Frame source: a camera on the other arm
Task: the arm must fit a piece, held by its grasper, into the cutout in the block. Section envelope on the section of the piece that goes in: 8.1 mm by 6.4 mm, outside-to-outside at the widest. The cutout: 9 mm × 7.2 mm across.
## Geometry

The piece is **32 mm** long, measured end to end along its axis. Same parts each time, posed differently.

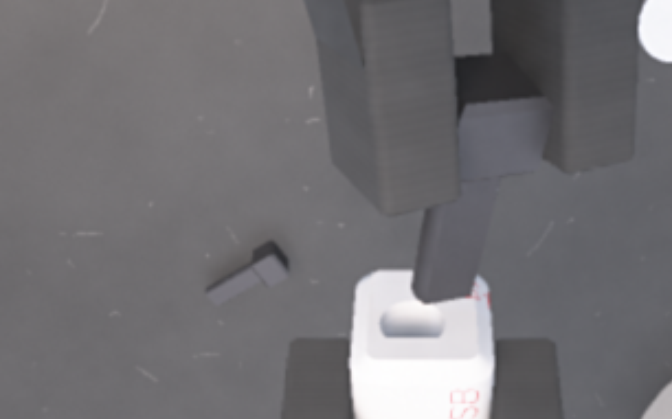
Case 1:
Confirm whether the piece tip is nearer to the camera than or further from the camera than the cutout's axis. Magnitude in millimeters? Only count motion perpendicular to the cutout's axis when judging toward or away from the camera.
0.1 mm further

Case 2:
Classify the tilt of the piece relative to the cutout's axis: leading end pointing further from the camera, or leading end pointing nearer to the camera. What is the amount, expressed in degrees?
1° further

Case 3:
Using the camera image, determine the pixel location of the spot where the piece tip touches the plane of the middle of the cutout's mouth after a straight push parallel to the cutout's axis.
(440, 323)

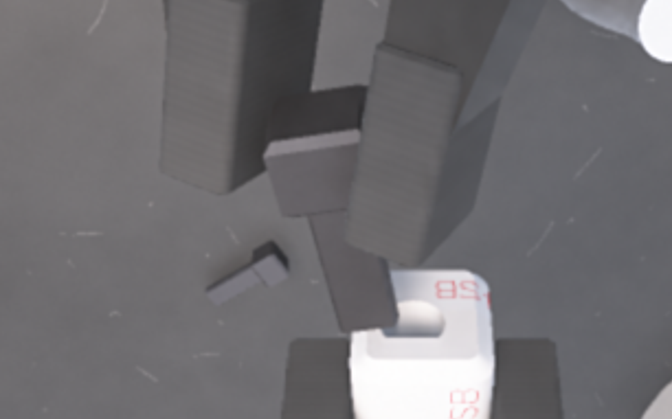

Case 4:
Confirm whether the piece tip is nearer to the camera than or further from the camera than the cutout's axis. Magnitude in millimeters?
1.7 mm nearer

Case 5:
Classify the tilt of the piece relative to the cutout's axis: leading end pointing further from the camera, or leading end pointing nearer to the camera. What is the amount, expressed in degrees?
0°

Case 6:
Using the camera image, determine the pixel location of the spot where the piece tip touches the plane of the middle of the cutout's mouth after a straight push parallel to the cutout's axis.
(369, 333)

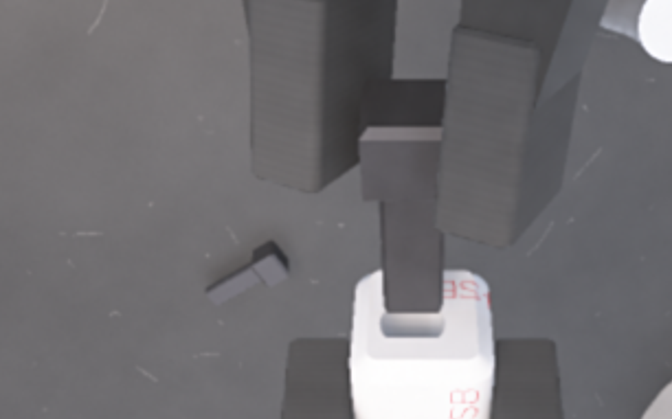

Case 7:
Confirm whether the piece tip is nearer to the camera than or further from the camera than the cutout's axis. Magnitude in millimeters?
1.4 mm further

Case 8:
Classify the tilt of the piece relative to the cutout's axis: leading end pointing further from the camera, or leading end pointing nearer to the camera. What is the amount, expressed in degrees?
3° further

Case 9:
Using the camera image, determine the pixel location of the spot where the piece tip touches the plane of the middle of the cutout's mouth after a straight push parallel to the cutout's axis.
(413, 316)

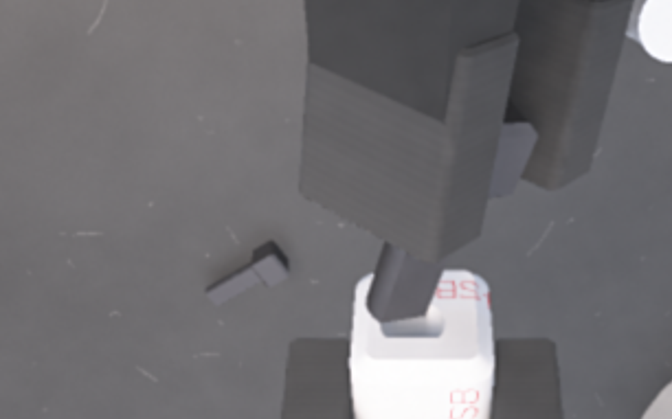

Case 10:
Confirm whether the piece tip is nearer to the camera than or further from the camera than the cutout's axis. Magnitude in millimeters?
3.2 mm nearer

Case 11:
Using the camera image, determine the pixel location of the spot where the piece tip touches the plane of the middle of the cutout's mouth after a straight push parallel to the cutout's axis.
(396, 340)

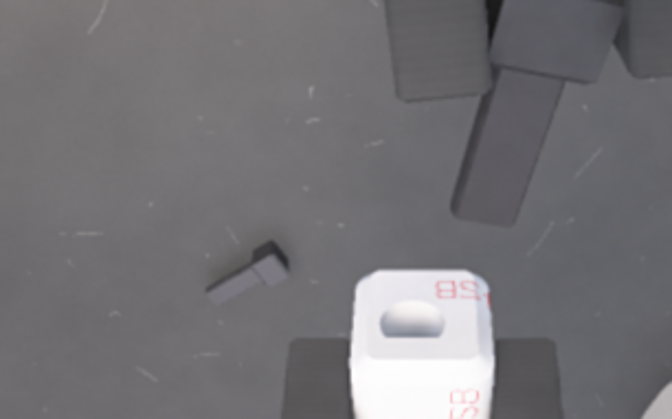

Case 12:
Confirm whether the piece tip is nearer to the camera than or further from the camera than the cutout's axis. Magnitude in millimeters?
1.6 mm nearer

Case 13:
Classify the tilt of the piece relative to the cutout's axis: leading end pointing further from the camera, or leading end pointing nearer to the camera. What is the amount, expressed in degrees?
1° further

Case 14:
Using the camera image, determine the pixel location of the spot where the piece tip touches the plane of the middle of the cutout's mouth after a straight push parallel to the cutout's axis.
(476, 333)

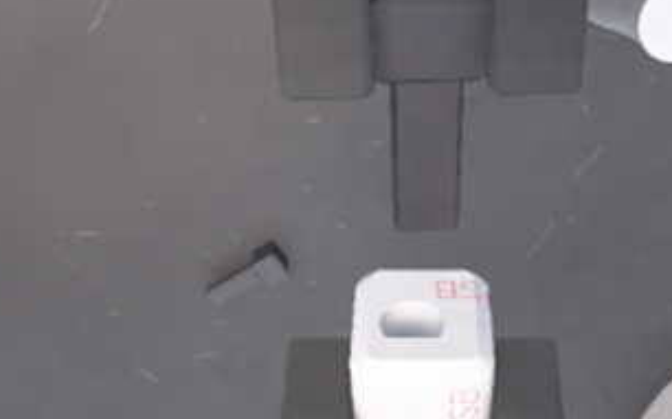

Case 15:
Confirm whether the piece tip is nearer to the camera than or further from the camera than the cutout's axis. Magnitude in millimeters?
0.1 mm further

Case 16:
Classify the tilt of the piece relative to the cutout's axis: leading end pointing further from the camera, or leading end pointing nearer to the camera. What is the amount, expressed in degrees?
0°

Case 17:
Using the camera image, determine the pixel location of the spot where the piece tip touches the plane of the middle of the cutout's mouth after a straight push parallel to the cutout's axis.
(425, 323)

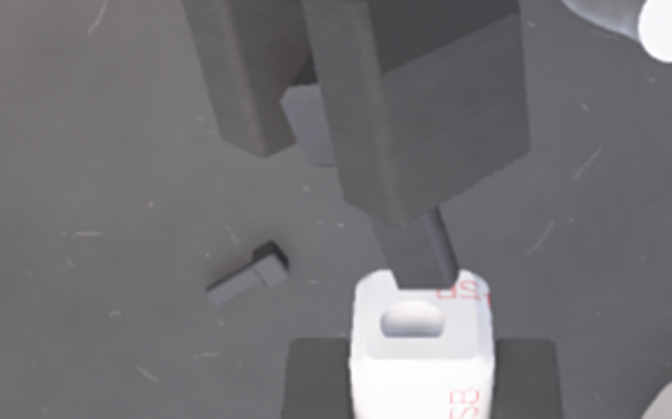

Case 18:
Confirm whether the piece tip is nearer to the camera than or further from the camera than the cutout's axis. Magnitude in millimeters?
3.6 mm nearer

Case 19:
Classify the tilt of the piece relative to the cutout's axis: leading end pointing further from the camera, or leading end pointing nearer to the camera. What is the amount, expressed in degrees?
1° further

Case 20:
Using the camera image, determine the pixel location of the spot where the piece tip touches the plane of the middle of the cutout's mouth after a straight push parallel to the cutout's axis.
(428, 342)

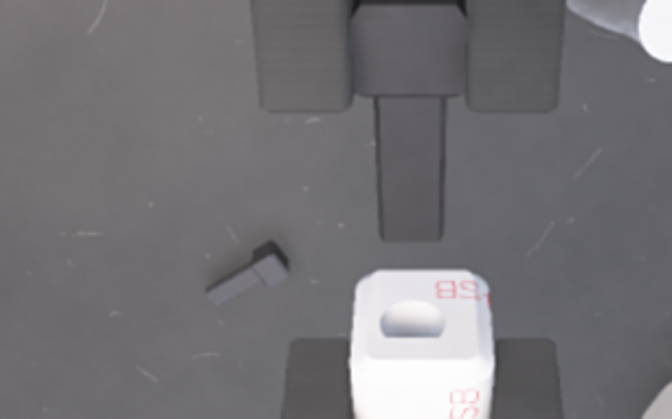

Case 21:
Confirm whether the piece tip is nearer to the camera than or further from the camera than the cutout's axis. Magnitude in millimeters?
0.0 mm

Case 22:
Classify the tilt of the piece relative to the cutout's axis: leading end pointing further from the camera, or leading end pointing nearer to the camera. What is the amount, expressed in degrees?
0°

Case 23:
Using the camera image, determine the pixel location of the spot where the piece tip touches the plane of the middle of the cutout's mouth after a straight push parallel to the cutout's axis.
(412, 323)
